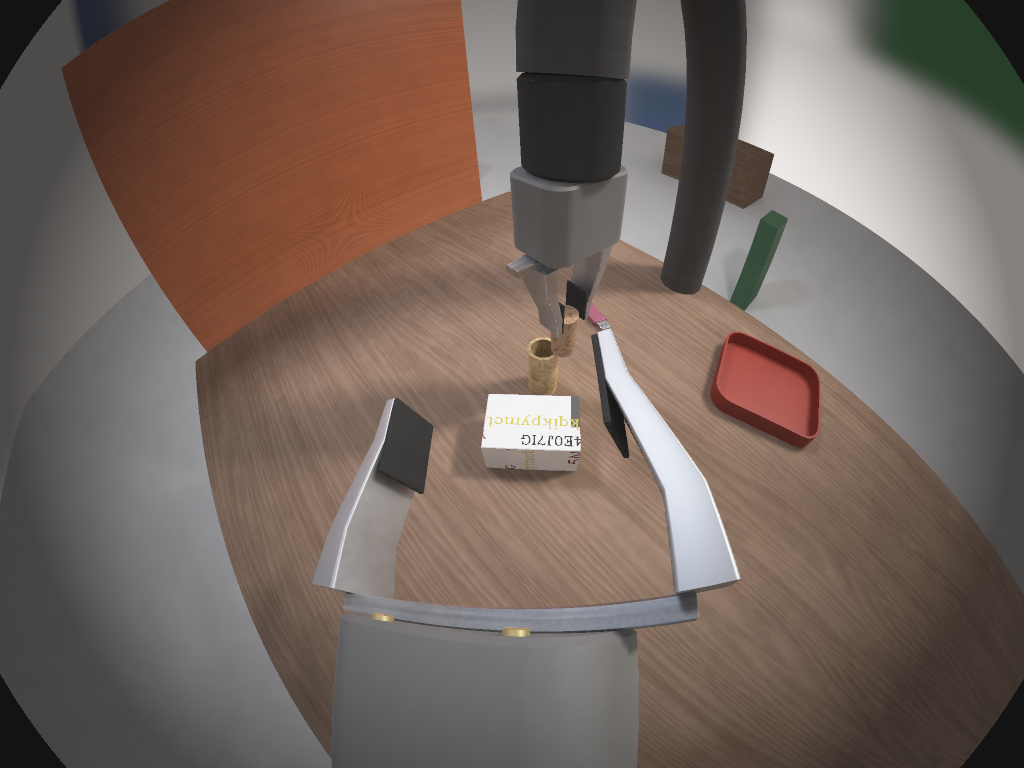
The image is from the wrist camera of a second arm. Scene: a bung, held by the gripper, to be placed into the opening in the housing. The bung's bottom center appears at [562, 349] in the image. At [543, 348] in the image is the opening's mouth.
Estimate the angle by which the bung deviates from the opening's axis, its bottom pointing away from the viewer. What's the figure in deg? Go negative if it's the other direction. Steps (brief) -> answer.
If it were straight, the bung would be seen about 43° from end-on
It's seen about 43° from end-on
Its upper end leans 43 - 43 = 0°
Final answer: 0
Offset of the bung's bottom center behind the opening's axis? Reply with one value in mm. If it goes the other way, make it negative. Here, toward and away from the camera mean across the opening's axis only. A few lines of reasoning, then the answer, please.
Bottom at [562, 349], opening at [543, 348]
Gap along the axis ≈ 3.6 mm
Pushed straight in, it lands at [562, 351]
Its miss has a component of 2.8 px toward the viewer
Scale that way ≈ 0.84 px/mm
Offset = 2.8 / 0.84 = 3.3 mm
Final answer: -3.3
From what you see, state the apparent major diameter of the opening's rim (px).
25
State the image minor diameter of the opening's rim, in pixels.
18
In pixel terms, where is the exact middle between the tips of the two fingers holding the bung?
[564, 320]
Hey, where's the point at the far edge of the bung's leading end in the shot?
[562, 341]
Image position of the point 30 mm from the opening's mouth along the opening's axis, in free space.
[543, 323]
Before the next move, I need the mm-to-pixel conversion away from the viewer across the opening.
0.8
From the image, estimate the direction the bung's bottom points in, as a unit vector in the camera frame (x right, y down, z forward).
[0.05, 0.62, 0.79]
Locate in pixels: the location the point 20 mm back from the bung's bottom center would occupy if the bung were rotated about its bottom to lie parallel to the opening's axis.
[563, 332]
